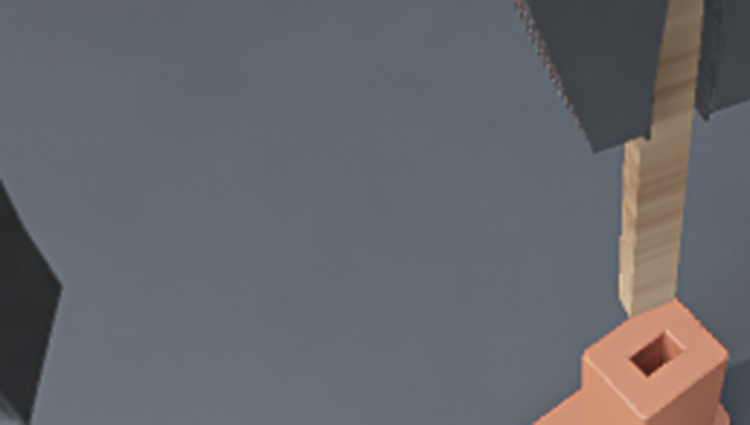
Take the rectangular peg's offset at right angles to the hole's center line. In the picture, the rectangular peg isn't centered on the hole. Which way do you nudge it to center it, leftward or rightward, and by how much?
Rightward, 2 mm
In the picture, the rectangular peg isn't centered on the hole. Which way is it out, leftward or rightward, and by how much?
Leftward, 2 mm
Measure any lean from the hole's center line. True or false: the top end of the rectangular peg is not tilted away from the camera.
False
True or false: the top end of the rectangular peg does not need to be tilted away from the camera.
True
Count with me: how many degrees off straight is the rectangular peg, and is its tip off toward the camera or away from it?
2 degrees, toward the camera.
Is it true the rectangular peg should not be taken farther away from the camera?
Yes
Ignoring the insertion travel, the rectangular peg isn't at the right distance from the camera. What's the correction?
Bring it closer to the camera.
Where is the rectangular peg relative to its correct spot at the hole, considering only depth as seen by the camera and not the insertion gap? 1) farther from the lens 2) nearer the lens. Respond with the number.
1
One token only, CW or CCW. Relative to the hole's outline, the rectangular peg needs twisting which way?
CCW
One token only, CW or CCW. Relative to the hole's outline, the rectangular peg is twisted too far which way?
CW
